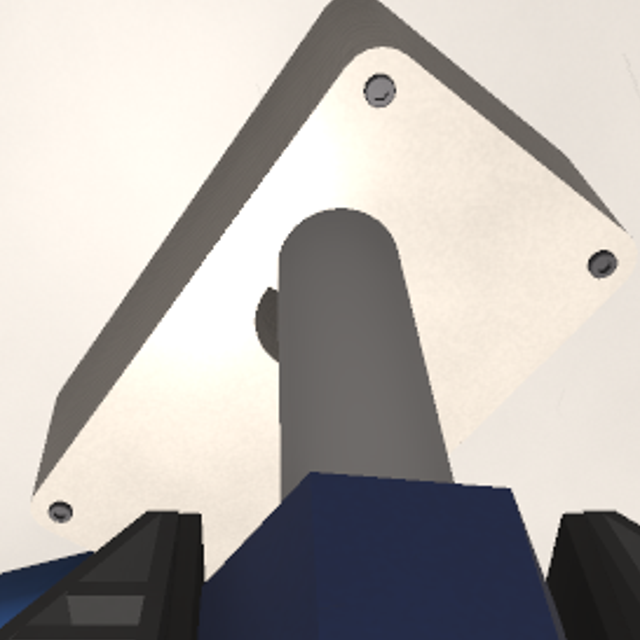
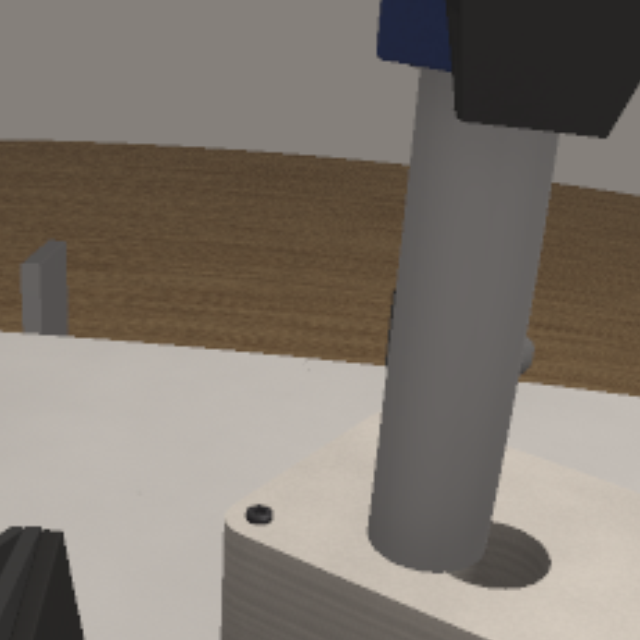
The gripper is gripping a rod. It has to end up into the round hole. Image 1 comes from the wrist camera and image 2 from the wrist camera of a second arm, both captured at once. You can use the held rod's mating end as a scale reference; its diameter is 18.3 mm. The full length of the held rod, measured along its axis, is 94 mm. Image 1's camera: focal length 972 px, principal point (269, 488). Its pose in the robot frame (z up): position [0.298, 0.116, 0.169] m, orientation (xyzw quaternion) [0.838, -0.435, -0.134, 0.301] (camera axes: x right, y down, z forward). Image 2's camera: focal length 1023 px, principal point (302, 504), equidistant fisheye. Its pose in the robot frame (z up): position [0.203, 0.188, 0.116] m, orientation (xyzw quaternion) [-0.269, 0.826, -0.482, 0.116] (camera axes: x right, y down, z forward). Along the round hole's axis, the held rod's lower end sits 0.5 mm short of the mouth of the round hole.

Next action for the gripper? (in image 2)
Tilt the rod's rear end 2° away from the camera, pivoting on its leading end. Shift the rod 9.8 mm right and 0.6 mm towards the camera. Then slide it straight in.
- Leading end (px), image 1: (338, 266)
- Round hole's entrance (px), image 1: (315, 320)
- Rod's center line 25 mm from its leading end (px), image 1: (348, 351)
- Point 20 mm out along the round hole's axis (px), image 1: (326, 390)
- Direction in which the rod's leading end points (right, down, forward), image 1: [0.00, -0.62, 0.78]
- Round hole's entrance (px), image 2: (489, 553)
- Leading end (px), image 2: (426, 537)
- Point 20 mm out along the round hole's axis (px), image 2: (511, 435)
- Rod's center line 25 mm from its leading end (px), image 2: (450, 389)
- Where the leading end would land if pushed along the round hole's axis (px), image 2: (426, 539)
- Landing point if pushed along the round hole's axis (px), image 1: (337, 265)

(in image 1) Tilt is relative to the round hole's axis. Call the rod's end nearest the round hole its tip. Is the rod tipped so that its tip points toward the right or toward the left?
Its tip points toward the right.

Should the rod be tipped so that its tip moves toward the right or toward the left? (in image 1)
Its tip should move toward the left.
